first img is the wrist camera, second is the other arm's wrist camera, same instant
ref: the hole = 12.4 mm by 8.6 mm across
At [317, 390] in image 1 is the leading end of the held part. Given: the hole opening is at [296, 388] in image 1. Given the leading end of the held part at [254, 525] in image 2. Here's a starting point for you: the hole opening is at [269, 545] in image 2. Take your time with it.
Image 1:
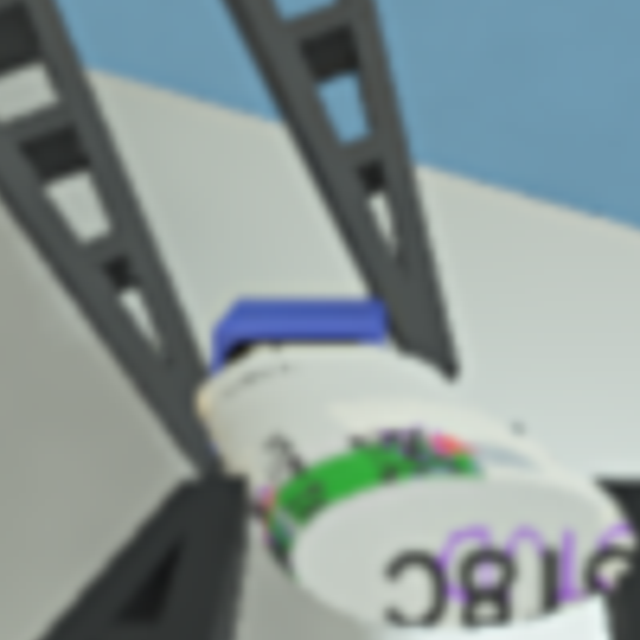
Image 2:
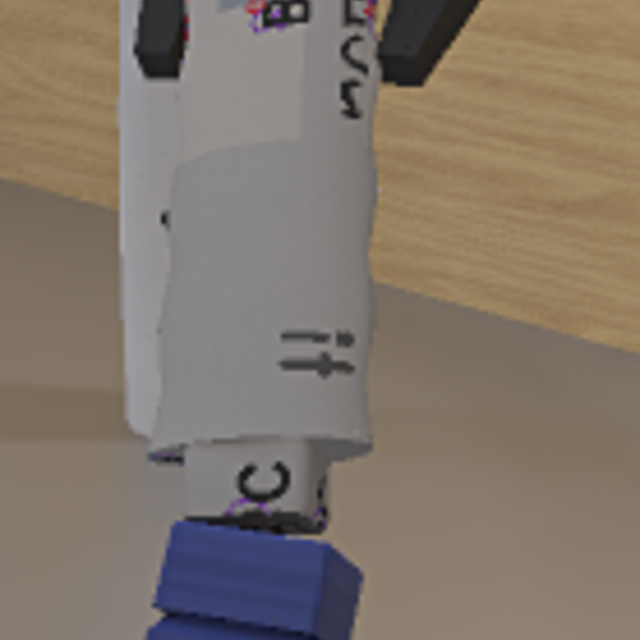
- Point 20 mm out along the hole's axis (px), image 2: [315, 336]
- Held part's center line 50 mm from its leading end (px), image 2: [278, 44]
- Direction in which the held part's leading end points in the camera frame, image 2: [-0.05, 0.93, -0.37]

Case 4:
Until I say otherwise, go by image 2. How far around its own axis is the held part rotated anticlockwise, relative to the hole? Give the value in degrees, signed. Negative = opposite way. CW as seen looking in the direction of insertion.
-1

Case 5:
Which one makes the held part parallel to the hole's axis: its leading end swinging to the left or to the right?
Left

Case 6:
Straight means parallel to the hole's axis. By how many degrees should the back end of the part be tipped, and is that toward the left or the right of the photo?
9°, toward the right.
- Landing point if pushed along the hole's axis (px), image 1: [318, 388]
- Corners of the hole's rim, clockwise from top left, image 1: [224, 338], [368, 338], [368, 438], [224, 438]

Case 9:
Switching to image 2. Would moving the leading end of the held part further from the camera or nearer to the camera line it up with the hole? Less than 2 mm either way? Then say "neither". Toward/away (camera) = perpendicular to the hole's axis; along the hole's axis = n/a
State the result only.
neither

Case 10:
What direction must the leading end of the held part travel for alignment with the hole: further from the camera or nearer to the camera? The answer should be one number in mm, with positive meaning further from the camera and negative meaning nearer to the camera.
-0.6
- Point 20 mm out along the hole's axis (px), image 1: [281, 425]
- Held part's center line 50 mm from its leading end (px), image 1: [419, 502]

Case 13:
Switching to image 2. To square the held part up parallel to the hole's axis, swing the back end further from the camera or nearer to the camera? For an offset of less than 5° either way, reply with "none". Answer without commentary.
none

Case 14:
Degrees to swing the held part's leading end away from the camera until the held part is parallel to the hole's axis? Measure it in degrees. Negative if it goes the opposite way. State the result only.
4
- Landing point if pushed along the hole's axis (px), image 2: [250, 542]
